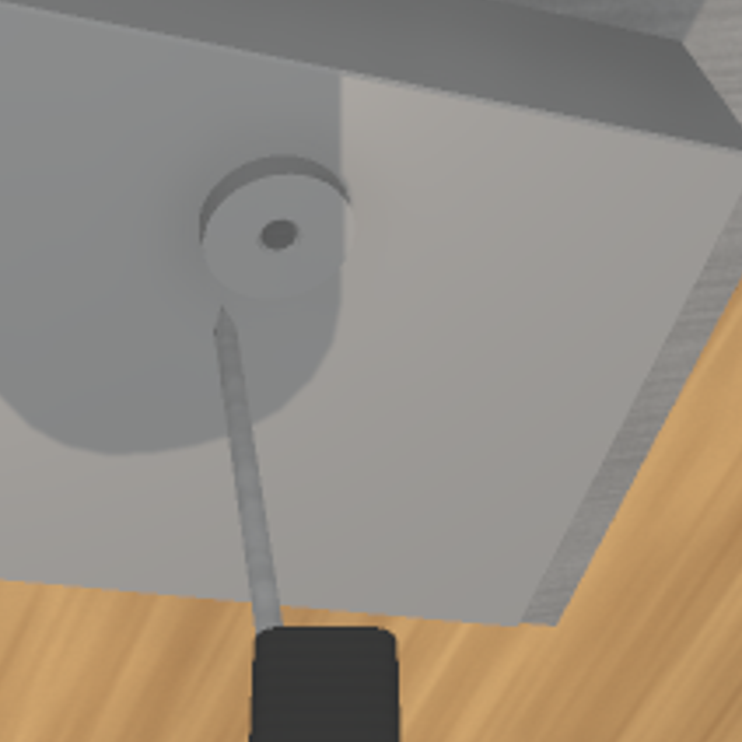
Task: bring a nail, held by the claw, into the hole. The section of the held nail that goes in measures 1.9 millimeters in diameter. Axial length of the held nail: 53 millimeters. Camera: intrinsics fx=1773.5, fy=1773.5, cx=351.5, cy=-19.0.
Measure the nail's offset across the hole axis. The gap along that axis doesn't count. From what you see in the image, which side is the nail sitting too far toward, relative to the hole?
The left
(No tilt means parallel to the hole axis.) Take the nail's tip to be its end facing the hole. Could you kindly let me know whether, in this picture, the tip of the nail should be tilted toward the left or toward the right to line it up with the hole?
The tip should be tilted toward the left.
